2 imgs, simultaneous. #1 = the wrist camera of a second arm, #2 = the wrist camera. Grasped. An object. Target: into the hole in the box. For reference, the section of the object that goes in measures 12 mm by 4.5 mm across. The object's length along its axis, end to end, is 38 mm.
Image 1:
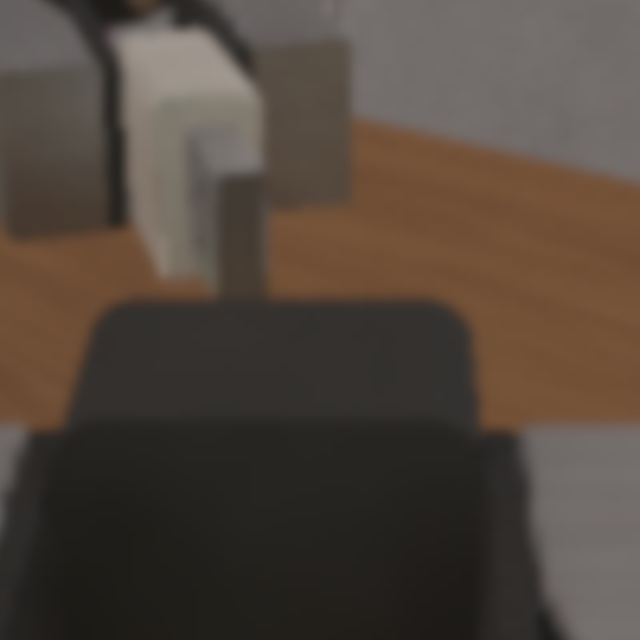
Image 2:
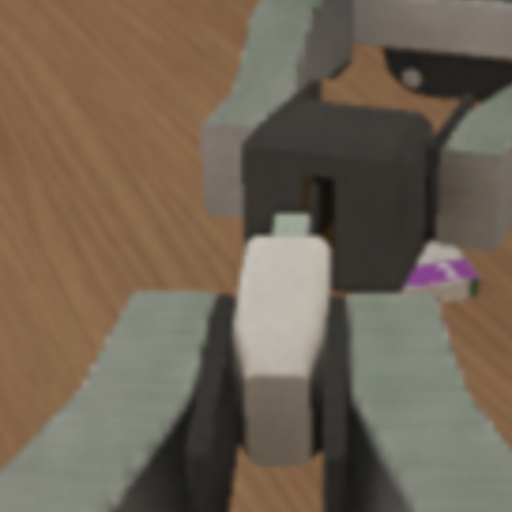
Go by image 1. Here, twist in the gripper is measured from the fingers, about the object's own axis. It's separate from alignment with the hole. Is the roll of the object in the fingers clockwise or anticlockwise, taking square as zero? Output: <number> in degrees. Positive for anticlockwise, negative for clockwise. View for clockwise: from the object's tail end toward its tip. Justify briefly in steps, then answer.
Across its tip, its midline runs from (215, 241) to (268, 235)
Square in the fingers, that would run from (215, 241) to (268, 235)
So it's rolled about 0°
Answer: 0
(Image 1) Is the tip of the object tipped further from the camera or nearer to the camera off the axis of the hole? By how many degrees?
4 degrees nearer
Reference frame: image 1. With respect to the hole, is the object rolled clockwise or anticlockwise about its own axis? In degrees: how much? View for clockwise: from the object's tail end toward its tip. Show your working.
Across its tip, its midline runs from (215, 241) to (268, 235)
Matched to the hole, that would run from (215, 241) to (268, 235)
So it's rolled about 0°
Answer: 0 degrees
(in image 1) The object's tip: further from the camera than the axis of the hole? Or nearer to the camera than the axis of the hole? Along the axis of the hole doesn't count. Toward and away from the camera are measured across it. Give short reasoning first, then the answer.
Image 1: tip at (242, 238), hole at (287, 433)
Image 2: tip at (293, 254), hole at (317, 214)
Let g be the gap along the axis, d the offset away from image 1's camera, and s the offset to the right in image 1
s ≈ -5.3 mm
In image 1 it looks 15.6 mm out along the axis: 0.49 g - 0.87 d - 0.03 s = 15.6
In image 2 it looks 6.2 mm out along the axis: 0.5 g + 0.62 d + 0.6 s = 6.2
Solving: g = 24.0 mm, d = -4.2 mm
Answer: nearer
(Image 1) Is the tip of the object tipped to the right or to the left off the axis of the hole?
right
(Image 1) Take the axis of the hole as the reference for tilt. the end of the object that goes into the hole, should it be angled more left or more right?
left
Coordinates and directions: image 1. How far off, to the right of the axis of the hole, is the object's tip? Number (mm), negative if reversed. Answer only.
-5.3
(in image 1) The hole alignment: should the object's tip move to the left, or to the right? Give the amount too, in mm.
5.3 mm right
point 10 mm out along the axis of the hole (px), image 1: (293, 369)
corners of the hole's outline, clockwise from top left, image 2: (301, 173), (334, 177), (334, 253), (302, 249)
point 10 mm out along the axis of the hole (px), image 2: (296, 240)
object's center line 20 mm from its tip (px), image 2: (286, 332)
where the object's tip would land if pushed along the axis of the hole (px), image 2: (347, 188)
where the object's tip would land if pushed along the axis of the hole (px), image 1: (220, 373)
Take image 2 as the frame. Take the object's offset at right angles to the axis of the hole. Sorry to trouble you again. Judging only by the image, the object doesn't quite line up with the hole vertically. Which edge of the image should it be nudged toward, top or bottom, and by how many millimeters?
Bottom, 4.9 mm
